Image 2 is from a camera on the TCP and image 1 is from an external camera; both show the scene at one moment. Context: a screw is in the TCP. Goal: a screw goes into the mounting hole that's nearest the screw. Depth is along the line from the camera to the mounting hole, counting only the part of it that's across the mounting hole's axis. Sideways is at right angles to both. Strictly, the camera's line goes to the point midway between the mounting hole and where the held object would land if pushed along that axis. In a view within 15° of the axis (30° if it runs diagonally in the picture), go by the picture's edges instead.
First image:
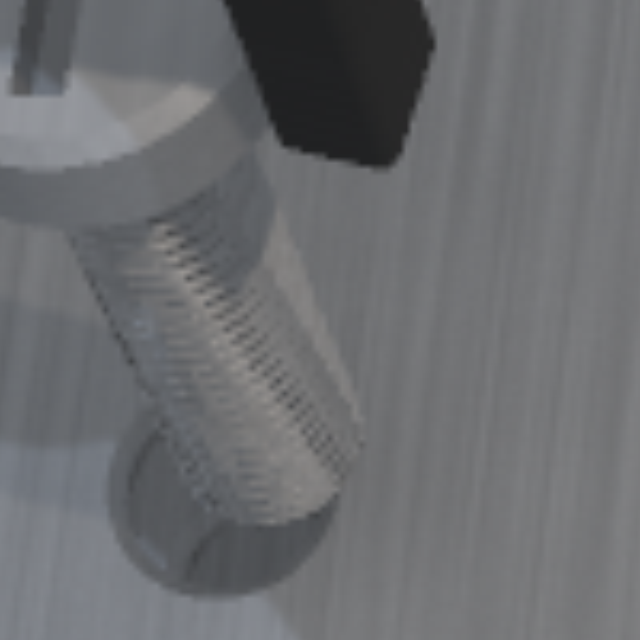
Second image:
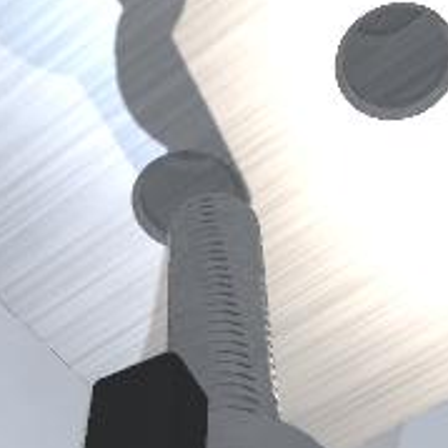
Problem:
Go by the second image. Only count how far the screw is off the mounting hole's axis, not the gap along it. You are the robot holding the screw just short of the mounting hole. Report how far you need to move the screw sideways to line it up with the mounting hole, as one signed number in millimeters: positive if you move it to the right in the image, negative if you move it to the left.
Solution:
-4.8 mm
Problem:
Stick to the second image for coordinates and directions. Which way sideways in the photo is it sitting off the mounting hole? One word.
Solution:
right
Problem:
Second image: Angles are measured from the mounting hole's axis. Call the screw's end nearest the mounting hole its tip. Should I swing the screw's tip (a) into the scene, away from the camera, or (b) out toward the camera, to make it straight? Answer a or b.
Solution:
b
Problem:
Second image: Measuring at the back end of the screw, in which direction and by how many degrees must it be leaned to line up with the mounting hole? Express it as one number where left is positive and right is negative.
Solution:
+2°
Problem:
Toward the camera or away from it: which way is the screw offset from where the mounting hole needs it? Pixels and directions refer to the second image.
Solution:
Away
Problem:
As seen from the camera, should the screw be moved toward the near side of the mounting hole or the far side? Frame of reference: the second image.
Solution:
near
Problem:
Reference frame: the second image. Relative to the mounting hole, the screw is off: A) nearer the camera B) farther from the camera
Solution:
B
